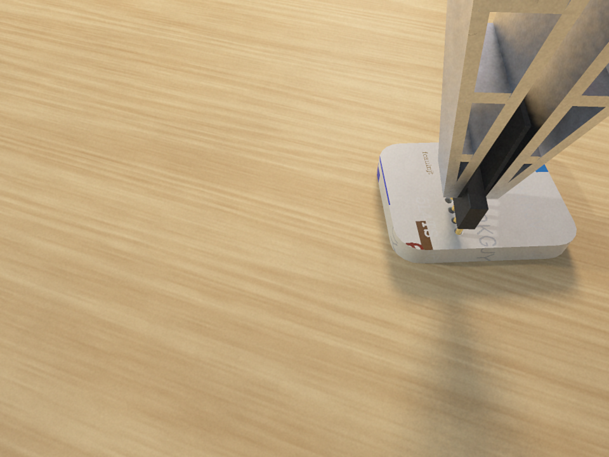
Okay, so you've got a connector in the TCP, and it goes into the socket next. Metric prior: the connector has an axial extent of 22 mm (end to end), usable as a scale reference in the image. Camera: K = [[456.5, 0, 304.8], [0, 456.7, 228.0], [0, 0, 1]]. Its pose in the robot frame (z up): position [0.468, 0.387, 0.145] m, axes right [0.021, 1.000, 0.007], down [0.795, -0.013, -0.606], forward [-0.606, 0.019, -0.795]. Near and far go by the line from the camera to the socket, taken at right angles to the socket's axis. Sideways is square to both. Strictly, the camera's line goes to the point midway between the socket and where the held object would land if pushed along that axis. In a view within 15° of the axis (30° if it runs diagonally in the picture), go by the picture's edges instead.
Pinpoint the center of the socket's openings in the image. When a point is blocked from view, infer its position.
(452, 210)
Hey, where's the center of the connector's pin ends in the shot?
(454, 209)
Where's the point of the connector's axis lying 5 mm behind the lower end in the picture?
(458, 201)
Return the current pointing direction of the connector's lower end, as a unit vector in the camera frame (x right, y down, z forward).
[-0.01, 0.49, 0.87]
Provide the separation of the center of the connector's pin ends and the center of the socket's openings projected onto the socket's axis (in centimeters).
0.27
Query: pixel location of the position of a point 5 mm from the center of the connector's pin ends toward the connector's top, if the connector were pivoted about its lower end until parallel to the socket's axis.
(457, 200)
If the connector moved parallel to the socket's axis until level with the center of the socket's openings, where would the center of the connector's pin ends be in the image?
(452, 213)
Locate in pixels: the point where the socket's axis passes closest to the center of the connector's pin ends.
(454, 205)
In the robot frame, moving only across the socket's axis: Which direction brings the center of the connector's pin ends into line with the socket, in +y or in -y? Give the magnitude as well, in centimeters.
0.02 cm +y
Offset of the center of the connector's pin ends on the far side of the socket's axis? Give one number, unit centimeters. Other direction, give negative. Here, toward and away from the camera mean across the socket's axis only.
-0.15
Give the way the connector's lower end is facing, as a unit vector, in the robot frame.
[-0.14, 0.00, -0.99]
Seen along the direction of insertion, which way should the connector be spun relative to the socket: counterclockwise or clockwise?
It should be spun counterclockwise.
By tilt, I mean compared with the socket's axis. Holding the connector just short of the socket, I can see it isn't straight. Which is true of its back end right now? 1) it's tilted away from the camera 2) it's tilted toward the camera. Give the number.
2
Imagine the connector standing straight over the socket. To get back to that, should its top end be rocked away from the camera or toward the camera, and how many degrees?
Away from the camera, 7.0 degrees.
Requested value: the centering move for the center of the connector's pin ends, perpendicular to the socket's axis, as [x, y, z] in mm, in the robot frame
[-1.6, 0.2, 0.0]
